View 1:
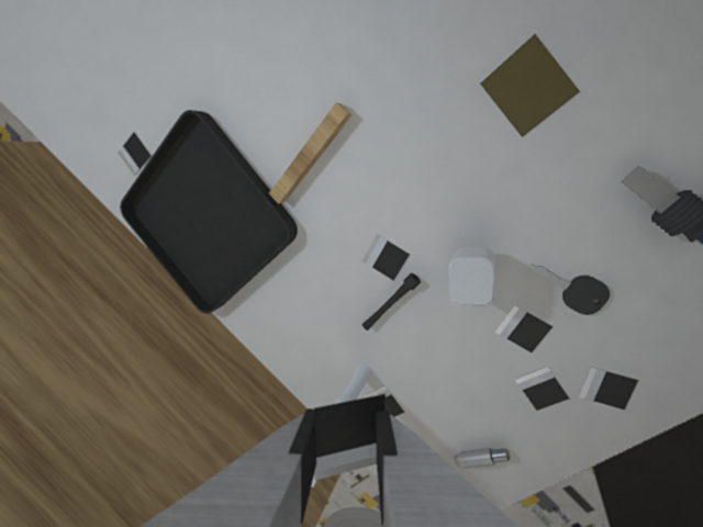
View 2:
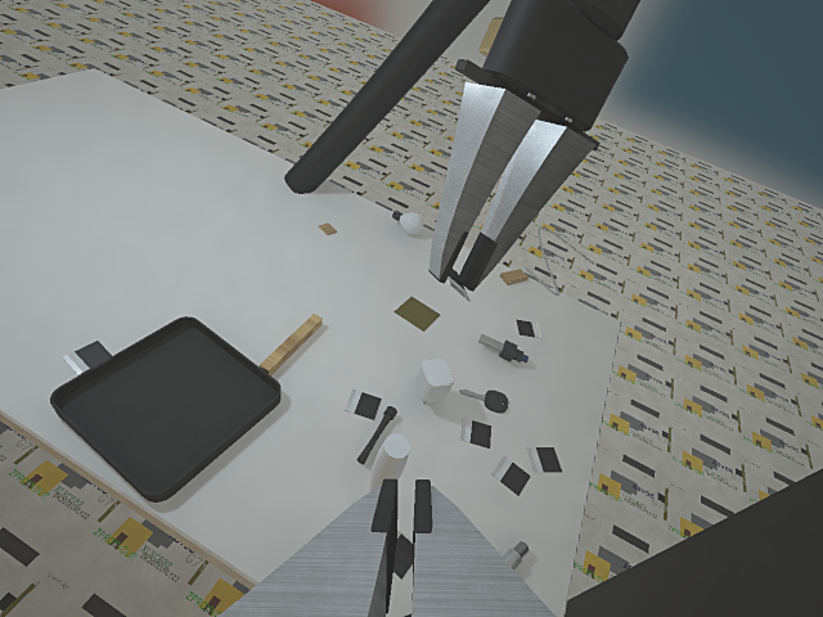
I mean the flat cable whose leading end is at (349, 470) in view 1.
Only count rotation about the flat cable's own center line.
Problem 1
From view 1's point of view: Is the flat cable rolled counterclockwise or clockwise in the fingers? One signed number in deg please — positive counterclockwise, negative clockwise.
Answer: +21

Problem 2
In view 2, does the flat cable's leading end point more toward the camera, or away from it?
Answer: Toward
